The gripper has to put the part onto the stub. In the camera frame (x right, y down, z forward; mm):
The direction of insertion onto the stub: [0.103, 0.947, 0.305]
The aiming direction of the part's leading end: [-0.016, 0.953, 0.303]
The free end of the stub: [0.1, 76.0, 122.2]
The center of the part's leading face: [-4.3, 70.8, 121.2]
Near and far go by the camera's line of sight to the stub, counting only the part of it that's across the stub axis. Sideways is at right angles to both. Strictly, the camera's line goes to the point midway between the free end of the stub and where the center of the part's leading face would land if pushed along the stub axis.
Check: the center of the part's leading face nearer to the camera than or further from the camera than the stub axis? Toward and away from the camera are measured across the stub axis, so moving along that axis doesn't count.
further
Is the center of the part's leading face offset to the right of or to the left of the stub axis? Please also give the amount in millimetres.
4 mm left
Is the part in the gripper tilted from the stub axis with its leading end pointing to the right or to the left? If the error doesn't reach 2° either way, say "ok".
left
